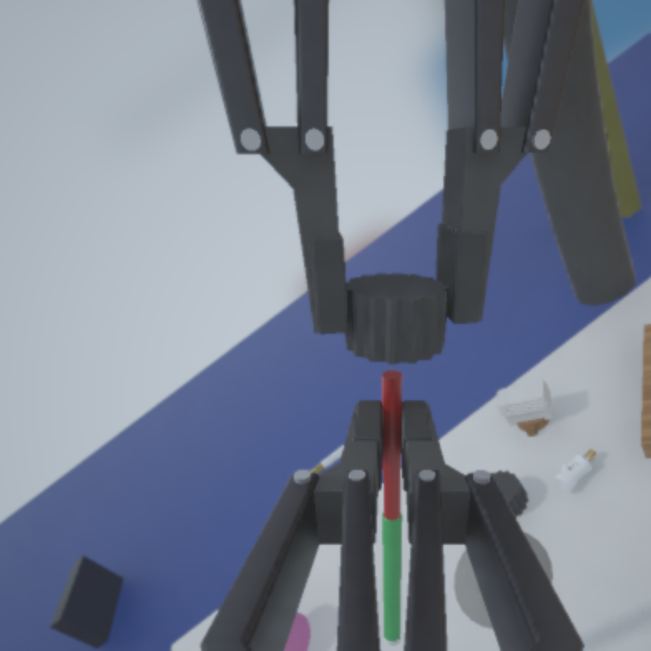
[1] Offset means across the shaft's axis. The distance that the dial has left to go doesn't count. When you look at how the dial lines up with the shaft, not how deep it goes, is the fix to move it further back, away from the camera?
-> Yes
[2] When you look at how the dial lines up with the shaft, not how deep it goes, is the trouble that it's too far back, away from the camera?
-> No
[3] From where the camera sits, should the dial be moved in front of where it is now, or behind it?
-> behind
